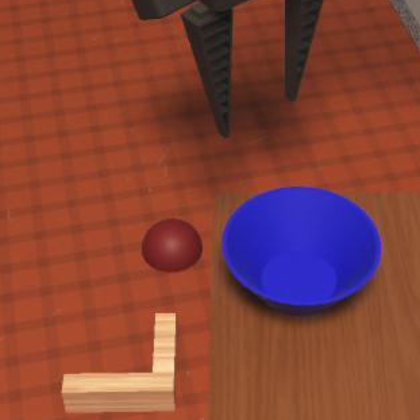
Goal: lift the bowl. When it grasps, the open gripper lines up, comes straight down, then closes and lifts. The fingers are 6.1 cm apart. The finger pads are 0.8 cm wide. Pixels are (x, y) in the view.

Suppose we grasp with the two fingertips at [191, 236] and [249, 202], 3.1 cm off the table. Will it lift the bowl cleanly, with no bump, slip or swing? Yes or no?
No
